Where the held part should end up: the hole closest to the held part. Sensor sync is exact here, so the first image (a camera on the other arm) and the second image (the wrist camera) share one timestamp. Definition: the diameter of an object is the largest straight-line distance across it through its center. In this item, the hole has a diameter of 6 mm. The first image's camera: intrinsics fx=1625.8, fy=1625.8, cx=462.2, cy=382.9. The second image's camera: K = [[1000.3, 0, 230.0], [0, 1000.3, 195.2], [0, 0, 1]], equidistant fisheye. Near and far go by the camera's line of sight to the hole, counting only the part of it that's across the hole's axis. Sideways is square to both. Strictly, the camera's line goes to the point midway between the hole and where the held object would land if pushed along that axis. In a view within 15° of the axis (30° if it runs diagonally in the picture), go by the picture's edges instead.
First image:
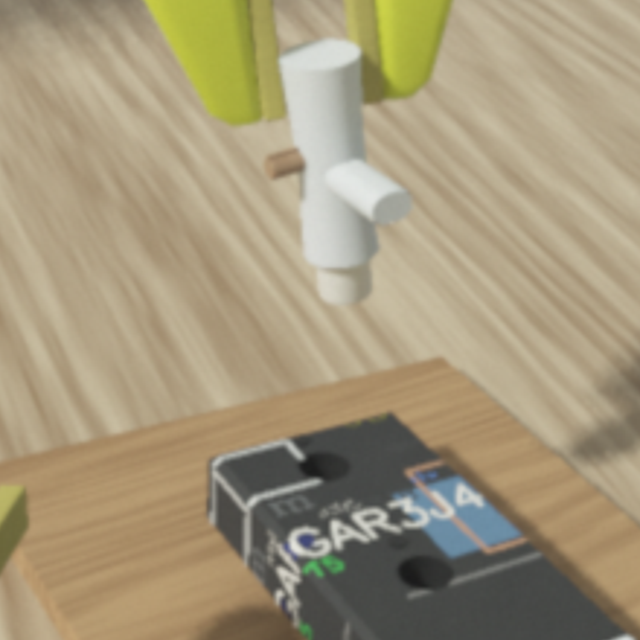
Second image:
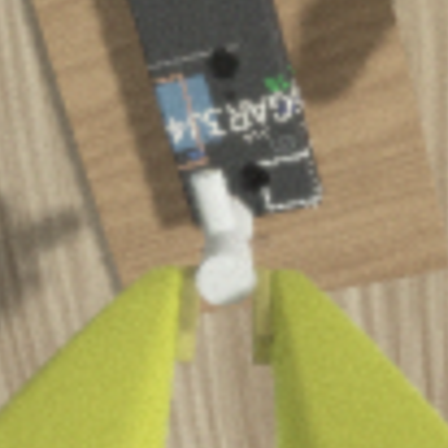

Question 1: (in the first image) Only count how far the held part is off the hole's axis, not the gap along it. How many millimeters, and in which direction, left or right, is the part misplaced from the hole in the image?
1 mm, right
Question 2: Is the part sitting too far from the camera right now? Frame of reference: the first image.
No
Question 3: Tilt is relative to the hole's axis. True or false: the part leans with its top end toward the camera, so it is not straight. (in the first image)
True
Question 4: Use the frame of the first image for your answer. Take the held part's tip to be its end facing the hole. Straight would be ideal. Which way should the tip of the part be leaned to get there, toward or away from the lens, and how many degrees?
Toward the lens, 2.2°
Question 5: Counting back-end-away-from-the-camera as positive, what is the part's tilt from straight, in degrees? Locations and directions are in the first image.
-2.2 degrees
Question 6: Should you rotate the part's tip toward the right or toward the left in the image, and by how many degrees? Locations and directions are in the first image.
Toward the left, 8.7°
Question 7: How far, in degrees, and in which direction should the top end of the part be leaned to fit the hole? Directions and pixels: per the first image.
8.7° to the right
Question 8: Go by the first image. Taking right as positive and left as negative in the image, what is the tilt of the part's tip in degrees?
8.7°
